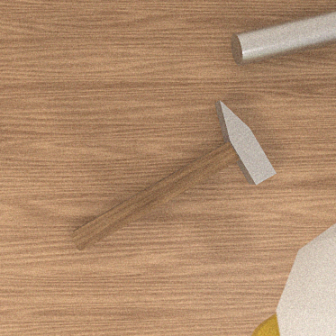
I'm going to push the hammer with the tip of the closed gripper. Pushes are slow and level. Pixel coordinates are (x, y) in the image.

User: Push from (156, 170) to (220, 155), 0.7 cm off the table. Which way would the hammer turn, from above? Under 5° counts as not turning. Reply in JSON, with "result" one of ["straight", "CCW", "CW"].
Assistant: {"result": "CCW"}
